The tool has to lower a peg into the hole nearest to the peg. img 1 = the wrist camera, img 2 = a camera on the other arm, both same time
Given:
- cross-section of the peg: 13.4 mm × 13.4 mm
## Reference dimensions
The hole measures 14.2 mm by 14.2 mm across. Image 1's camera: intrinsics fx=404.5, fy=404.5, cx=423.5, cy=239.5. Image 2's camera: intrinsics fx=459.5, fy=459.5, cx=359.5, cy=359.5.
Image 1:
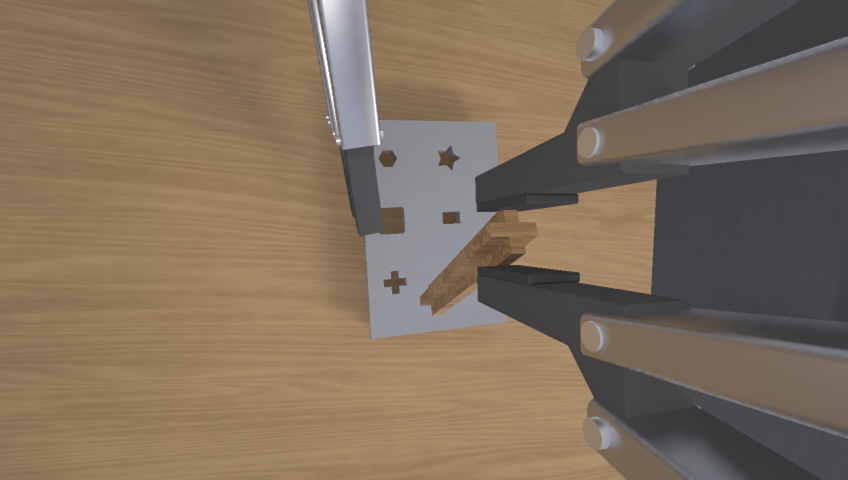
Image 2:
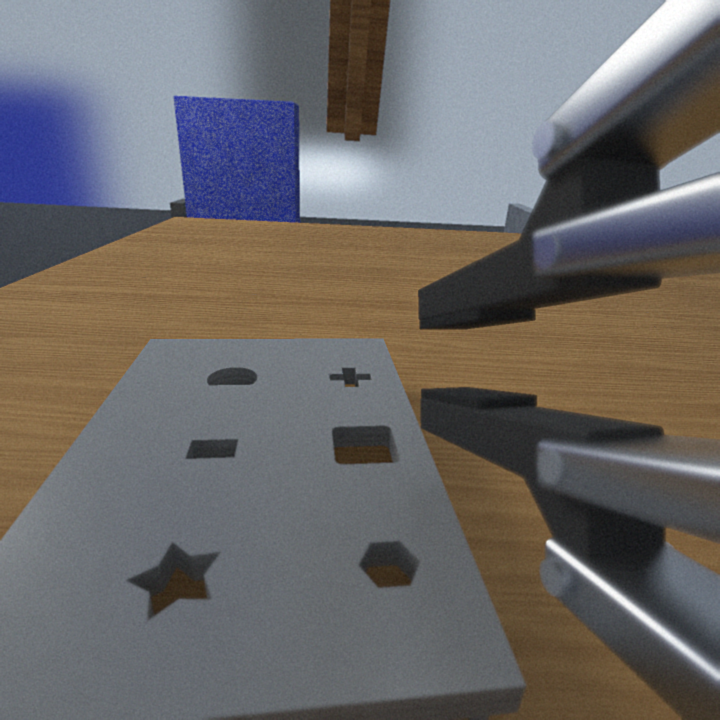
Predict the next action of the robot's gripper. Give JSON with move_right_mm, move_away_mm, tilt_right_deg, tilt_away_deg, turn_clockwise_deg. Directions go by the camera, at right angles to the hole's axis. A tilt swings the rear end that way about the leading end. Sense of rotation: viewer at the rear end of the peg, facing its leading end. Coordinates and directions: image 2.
{"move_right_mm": 2.6, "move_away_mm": -0.3, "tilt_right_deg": -2, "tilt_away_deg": 21, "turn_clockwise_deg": -2}
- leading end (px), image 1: (434, 300)
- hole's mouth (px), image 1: (395, 282)
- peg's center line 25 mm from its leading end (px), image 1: (451, 285)
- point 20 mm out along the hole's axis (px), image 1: (402, 286)
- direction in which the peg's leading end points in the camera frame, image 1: [-0.23, 0.36, 0.90]
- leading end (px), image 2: (351, 131)
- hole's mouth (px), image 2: (350, 376)
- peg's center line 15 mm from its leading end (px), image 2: (355, 67)
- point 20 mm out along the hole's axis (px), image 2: (352, 321)
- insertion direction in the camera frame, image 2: [-0.05, 0.90, 0.43]
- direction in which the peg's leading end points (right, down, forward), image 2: [-0.08, 0.68, 0.73]
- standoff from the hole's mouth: 74.9 mm
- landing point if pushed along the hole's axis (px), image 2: (343, 376)
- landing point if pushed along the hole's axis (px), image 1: (399, 283)
